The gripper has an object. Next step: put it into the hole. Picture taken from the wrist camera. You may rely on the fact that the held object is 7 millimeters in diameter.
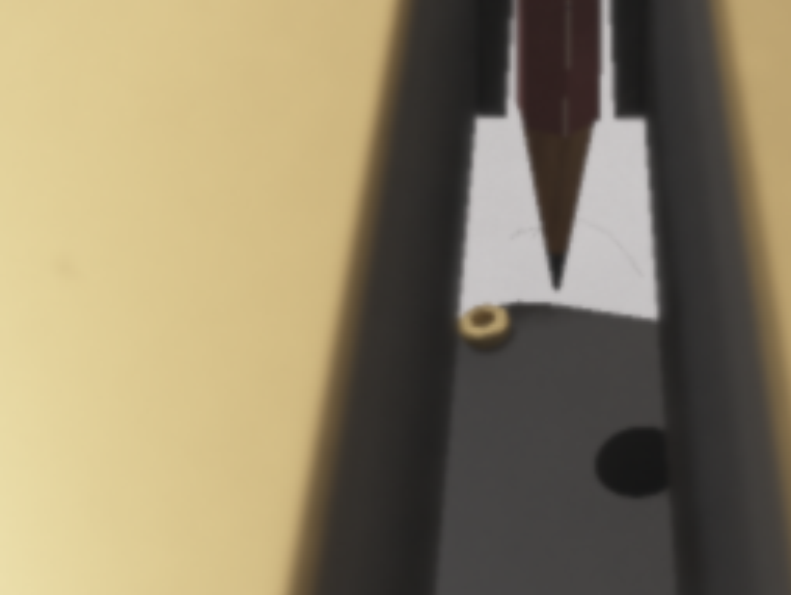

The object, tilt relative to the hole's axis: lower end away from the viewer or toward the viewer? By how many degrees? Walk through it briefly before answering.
If it were straight, the object would be seen about 49° from end-on
It's seen about 52° from end-on
Its tail end leans 52 - 49 = 3° away from the viewer, so its lower end points toward the viewer
=> toward, 3°
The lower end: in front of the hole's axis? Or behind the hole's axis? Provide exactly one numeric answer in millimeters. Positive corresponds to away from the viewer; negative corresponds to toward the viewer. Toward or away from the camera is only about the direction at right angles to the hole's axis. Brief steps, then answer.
Lower end at (556,288), hole at (640,461)
Gap along the axis ≈ 13.3 mm
Pushed straight in, it lands at (577,410)
Its miss has a component of 60.4 px away from the viewer
Scale that way ≈ 9.12 px/mm
Offset = 60.4 / 9.12 = 6.6 mm
=> 6.6
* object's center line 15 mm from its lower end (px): (557,132)
